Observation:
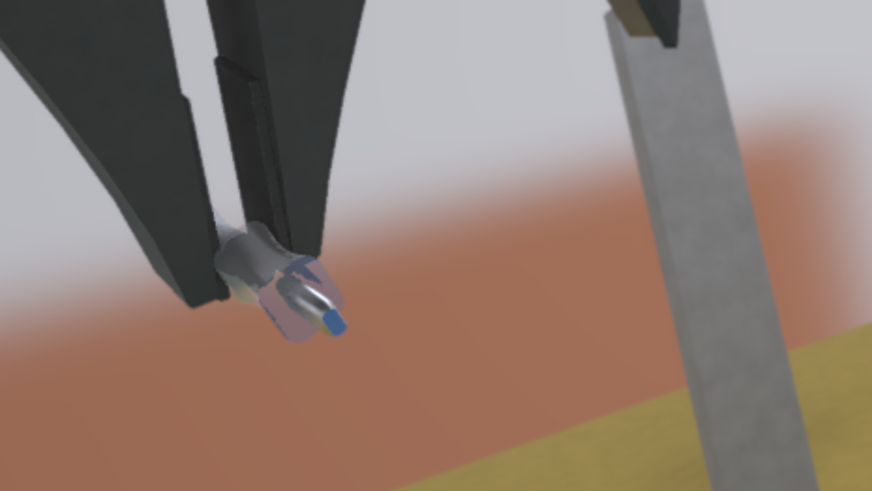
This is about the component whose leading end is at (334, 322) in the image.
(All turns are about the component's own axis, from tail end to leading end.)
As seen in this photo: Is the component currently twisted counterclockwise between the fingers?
yes

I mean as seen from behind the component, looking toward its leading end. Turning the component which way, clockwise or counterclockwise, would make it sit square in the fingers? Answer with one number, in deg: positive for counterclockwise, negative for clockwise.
18

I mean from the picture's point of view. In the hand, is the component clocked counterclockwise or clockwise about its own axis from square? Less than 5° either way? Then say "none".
counterclockwise

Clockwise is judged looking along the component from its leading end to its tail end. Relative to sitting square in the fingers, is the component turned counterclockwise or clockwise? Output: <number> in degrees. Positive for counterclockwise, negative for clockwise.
18
